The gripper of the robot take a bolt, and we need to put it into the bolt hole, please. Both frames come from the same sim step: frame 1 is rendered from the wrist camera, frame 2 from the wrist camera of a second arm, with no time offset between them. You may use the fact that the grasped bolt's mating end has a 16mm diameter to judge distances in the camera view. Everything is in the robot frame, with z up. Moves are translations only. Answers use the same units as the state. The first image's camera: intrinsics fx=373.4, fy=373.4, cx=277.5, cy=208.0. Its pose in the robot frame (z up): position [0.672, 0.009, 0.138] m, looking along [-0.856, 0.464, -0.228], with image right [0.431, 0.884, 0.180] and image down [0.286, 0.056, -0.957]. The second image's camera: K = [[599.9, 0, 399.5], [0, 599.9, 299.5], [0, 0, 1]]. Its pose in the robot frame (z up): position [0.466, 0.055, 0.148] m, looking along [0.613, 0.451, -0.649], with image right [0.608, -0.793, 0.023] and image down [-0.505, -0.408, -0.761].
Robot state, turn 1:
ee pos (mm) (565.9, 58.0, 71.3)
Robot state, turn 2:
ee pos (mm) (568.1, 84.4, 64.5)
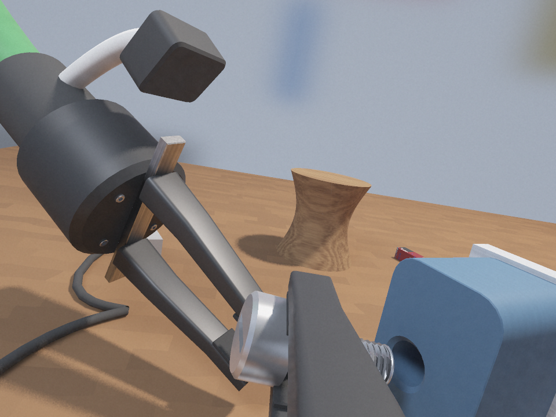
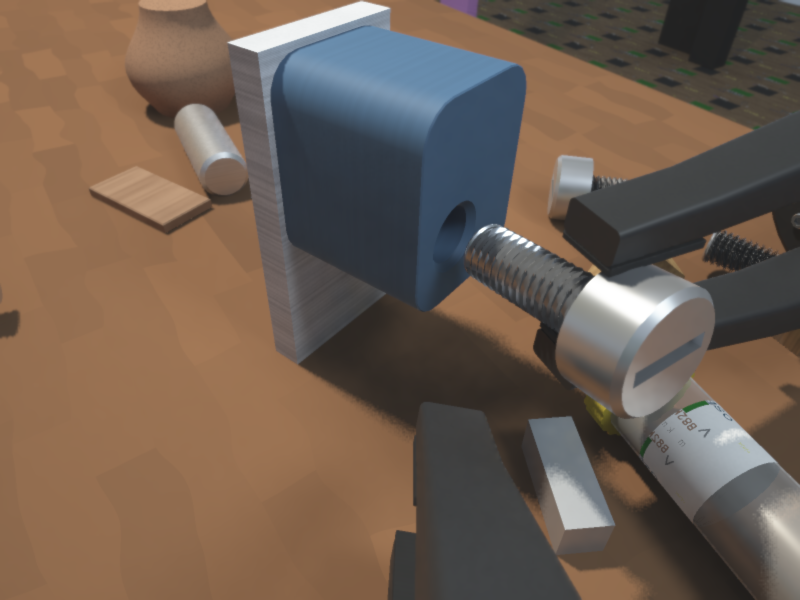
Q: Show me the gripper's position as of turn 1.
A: (565.9, 58.0, 71.3)
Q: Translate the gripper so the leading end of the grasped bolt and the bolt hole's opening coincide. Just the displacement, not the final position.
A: (0.4, 9.9, -0.3)
